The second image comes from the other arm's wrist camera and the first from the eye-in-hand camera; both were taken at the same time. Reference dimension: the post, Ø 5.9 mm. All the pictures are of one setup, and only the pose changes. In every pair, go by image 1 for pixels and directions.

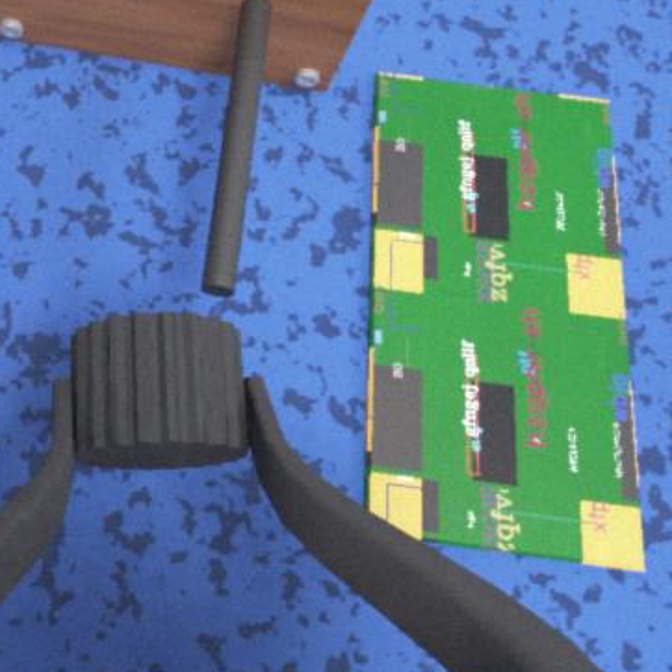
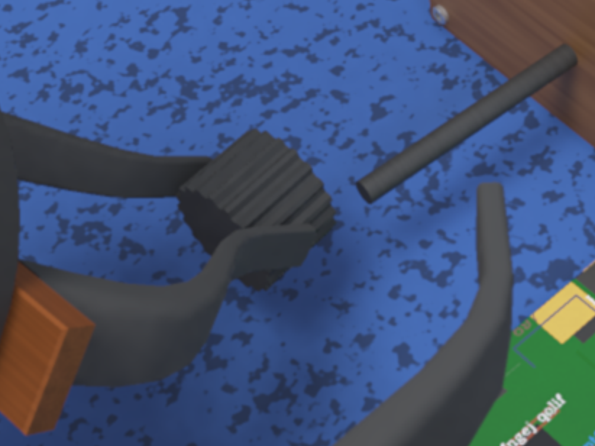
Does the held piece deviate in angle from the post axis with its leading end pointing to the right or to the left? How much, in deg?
Left, 11°
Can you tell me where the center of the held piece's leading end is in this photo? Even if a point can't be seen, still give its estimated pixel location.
(154, 336)

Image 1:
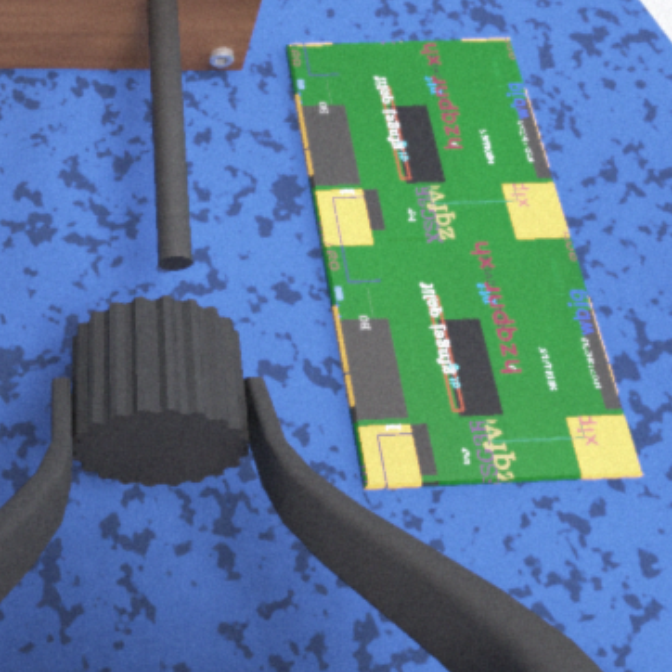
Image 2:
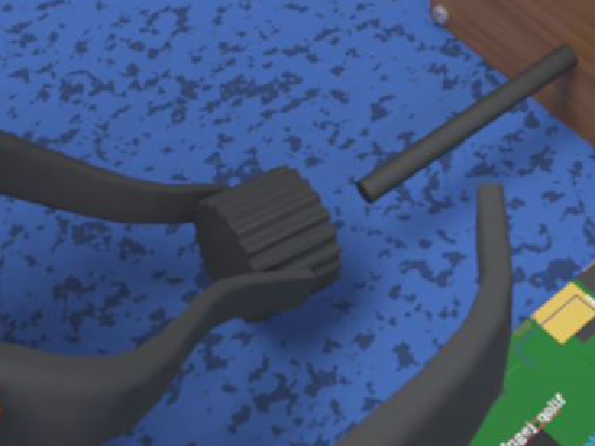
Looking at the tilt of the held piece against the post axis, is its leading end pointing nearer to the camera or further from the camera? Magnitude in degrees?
Further, 11°
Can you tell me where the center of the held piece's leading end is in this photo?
(155, 342)

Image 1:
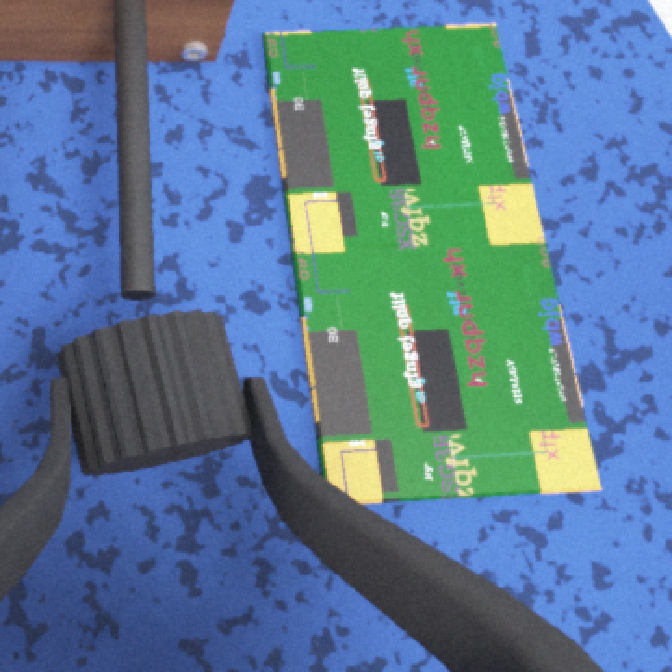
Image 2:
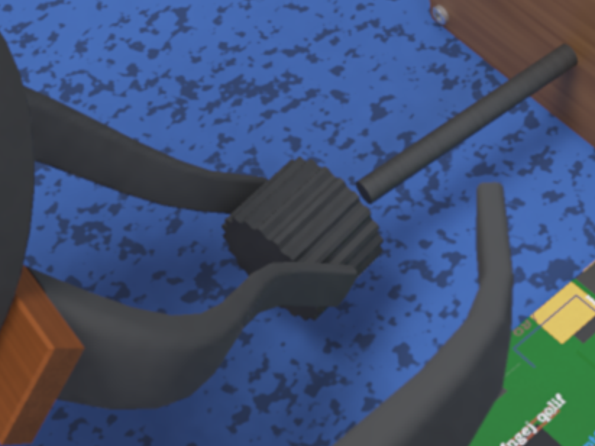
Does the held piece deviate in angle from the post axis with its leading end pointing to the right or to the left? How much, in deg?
Left, 11°
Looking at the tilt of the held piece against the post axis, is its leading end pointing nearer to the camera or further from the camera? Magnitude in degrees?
Nearer, 1°
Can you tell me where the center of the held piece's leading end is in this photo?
(139, 337)

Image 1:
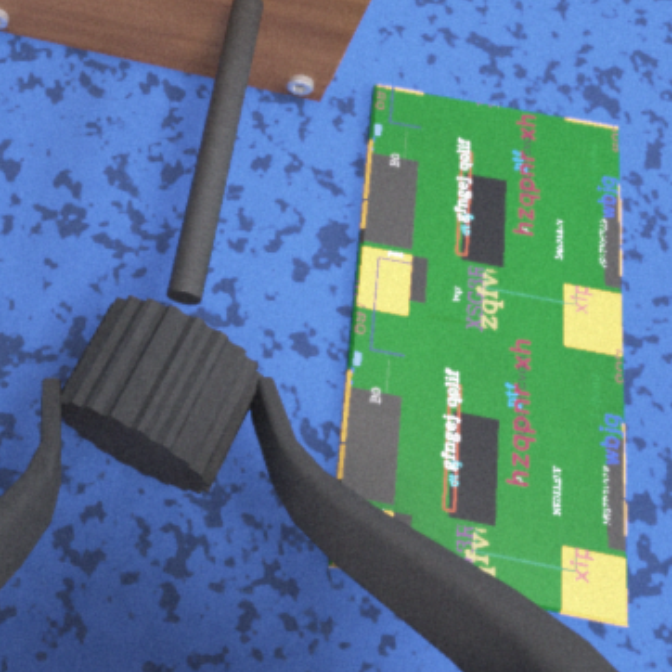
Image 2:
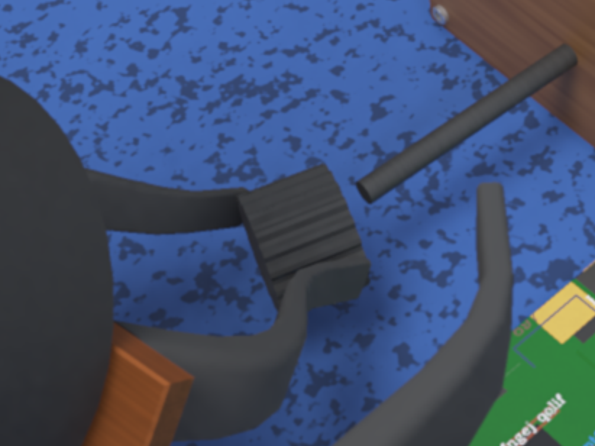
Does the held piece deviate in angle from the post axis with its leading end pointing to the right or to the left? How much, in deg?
Right, 15°
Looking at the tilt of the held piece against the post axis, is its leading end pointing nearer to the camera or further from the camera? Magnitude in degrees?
Further, 2°
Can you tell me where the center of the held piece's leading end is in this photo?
(185, 344)

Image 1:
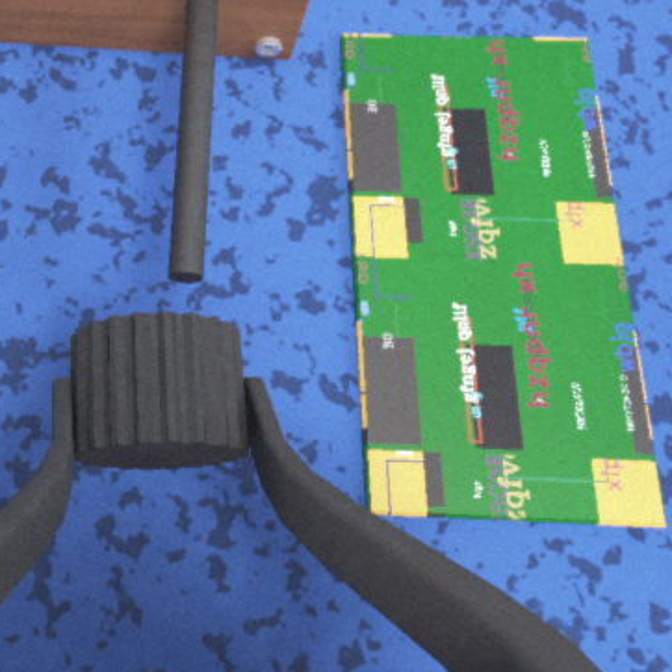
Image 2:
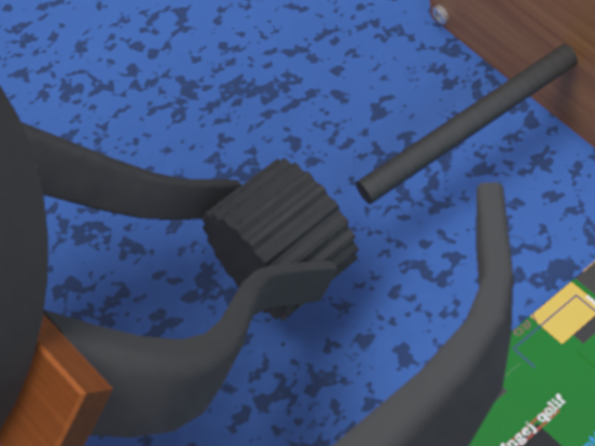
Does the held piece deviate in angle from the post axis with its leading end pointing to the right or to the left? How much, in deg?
Left, 6°
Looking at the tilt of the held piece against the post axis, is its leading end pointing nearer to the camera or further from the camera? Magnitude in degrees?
0°
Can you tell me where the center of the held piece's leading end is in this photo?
(154, 336)

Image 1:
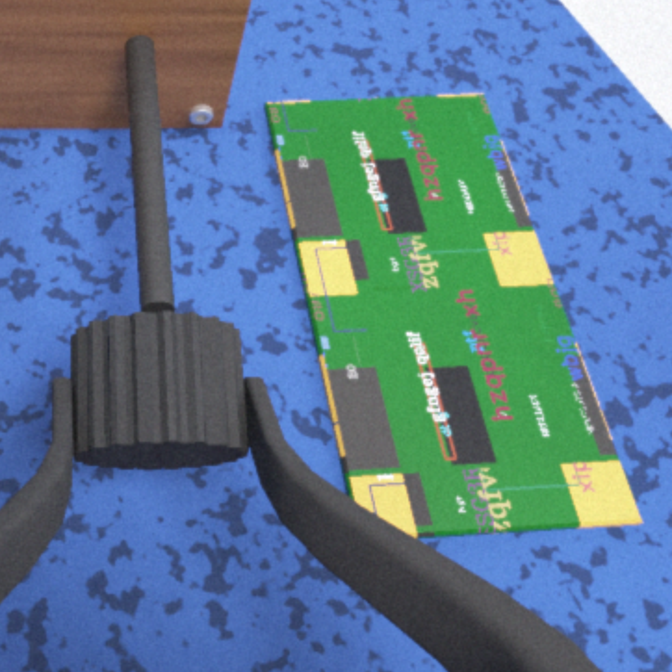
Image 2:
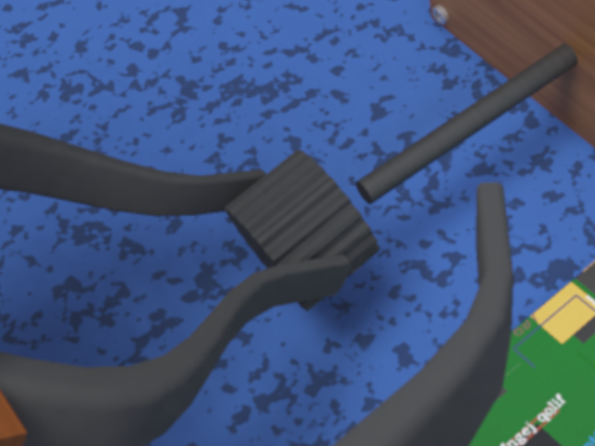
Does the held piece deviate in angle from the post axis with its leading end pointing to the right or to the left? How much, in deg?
Right, 2°
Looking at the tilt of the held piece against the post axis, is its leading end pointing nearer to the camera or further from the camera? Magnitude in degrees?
Nearer, 10°
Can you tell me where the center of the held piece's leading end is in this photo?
(154, 336)
